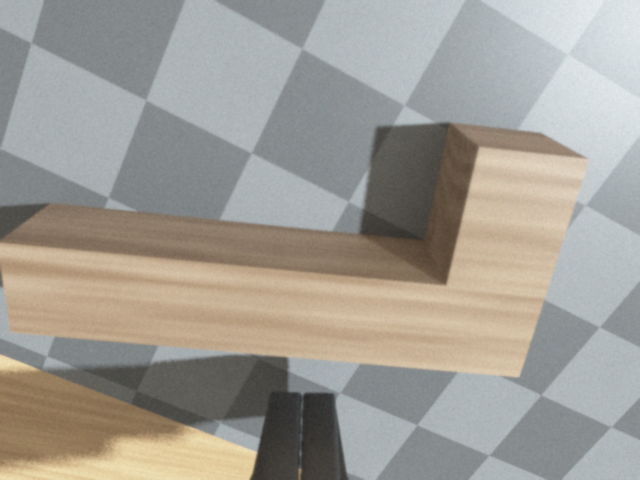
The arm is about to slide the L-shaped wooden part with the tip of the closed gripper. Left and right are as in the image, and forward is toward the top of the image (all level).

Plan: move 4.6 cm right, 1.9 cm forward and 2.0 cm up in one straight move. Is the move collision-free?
Yes
